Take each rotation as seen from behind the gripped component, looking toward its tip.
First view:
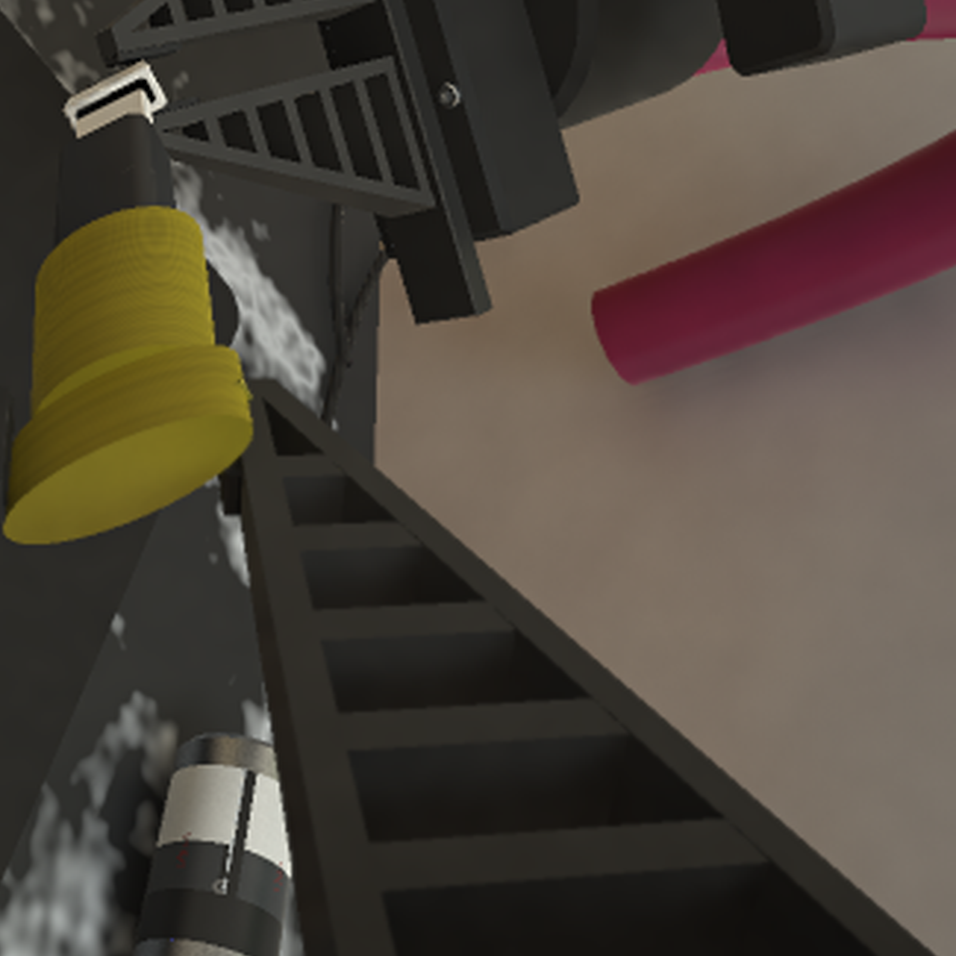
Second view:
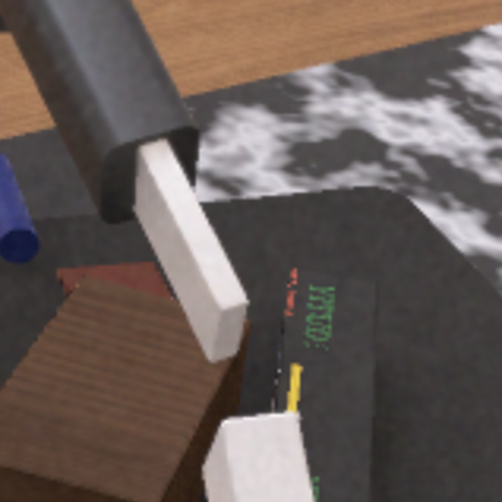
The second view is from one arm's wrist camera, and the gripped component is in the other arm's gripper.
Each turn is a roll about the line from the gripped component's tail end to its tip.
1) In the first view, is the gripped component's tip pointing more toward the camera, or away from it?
Away

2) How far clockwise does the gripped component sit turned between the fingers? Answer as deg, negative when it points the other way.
-27

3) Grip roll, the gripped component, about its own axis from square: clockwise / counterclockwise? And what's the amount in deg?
Counterclockwise, 27°
